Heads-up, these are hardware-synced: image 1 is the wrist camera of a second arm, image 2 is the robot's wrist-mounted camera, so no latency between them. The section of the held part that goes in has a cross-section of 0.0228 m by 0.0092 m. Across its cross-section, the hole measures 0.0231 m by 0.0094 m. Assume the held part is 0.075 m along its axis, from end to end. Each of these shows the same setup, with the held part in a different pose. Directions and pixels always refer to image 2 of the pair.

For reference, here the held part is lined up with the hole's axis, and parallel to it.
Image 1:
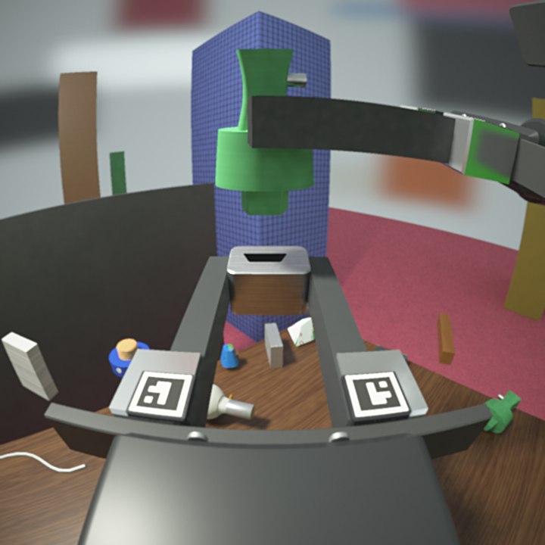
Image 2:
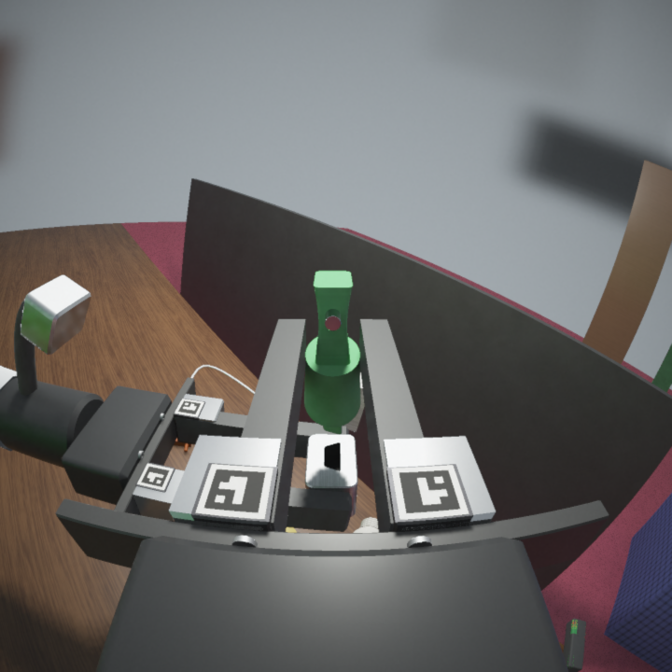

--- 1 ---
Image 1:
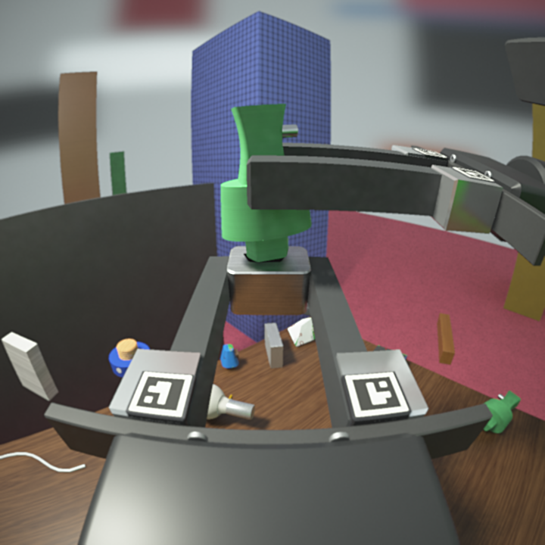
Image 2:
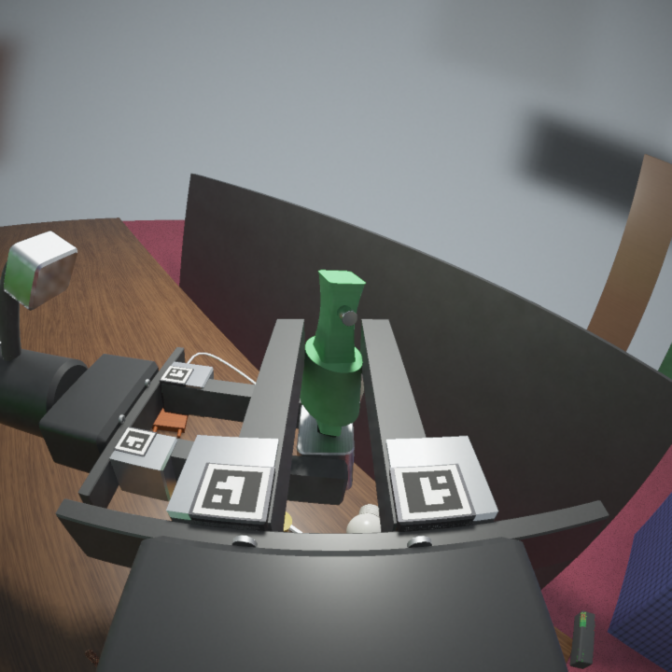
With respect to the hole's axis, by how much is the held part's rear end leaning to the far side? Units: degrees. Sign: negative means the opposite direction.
4.3
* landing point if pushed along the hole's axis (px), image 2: (326, 425)
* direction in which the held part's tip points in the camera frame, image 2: [-0.09, 0.93, 0.37]
